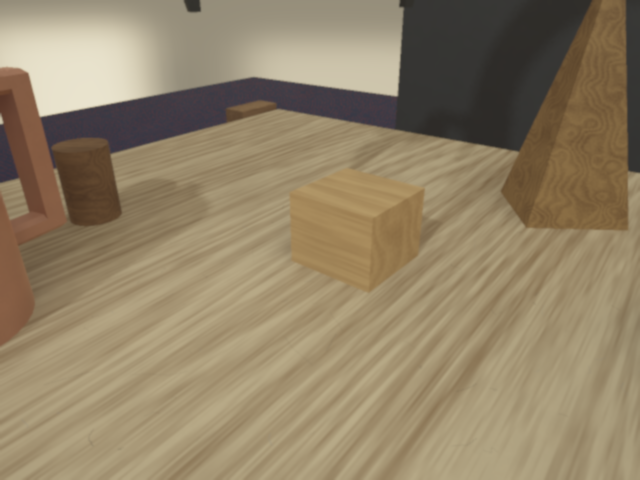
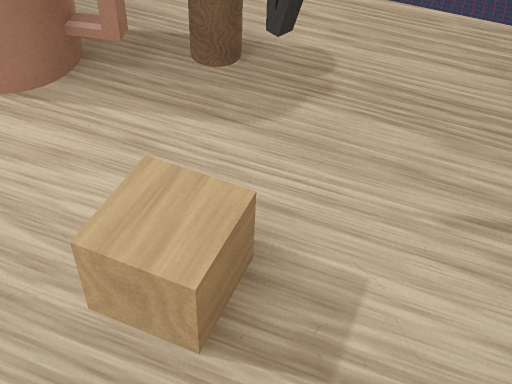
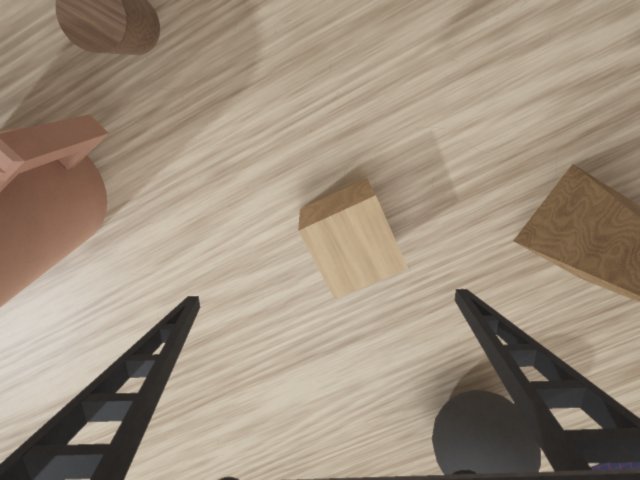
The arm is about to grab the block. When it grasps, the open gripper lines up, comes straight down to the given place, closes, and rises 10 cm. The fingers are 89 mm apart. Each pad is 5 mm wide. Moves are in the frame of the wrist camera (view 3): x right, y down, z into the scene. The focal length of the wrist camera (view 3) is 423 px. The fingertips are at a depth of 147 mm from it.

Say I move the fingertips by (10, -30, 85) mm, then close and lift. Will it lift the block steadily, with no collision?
Yes.

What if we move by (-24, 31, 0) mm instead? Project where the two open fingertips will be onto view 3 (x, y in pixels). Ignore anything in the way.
(131, 390) and (387, 383)

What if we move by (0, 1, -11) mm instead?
(188, 308) and (464, 301)

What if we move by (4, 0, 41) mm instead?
(233, 288) and (433, 282)

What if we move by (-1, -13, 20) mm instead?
(210, 260) and (435, 255)

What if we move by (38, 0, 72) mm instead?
(312, 281) and (484, 276)

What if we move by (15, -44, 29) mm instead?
(254, 184) and (468, 179)

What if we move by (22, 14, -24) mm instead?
(250, 361) and (555, 352)
